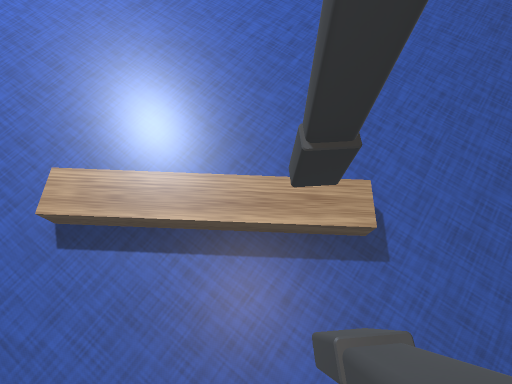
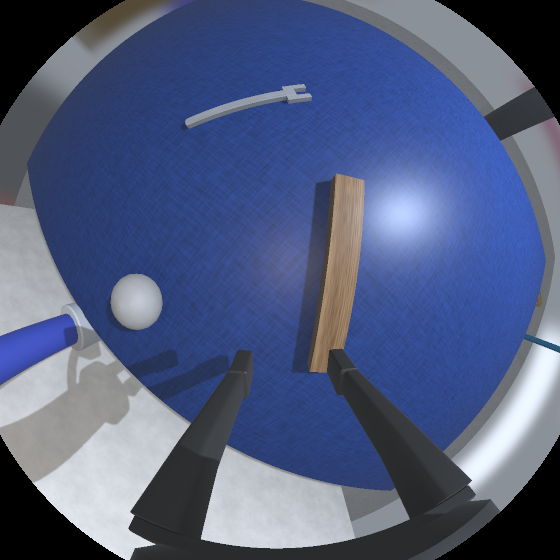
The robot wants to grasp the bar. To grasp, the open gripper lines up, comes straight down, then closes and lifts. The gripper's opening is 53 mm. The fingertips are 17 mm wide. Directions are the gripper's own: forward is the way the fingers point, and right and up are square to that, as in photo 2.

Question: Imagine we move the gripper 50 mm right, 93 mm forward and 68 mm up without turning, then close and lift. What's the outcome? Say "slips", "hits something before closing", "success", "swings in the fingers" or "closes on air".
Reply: hits something before closing
